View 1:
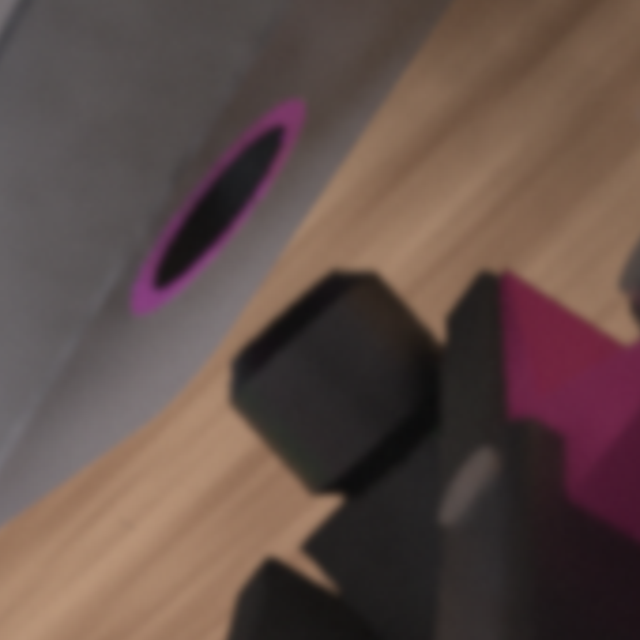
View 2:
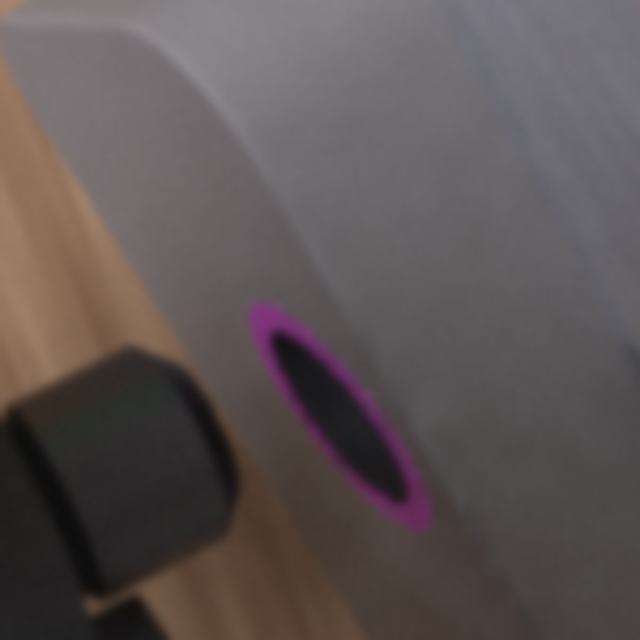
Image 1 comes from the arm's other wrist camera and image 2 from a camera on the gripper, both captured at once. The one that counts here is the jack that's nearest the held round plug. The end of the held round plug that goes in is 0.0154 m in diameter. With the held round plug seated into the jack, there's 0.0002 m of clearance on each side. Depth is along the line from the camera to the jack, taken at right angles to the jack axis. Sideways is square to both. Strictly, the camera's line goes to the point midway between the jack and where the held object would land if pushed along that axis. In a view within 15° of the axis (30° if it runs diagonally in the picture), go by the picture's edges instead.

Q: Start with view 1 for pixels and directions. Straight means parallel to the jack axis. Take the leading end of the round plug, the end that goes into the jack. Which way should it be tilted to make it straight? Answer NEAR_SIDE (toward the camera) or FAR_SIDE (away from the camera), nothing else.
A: FAR_SIDE
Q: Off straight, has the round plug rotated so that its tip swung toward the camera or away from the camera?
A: Toward the camera
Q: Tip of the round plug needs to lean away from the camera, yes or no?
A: Yes
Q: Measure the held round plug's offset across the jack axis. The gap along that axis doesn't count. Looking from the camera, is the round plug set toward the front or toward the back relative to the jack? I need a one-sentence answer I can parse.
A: It is set toward the back.
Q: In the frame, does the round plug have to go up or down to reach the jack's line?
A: It has to go up in the frame.
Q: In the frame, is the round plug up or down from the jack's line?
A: It's down from the line in the frame.
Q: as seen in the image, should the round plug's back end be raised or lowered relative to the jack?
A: it should be raised.
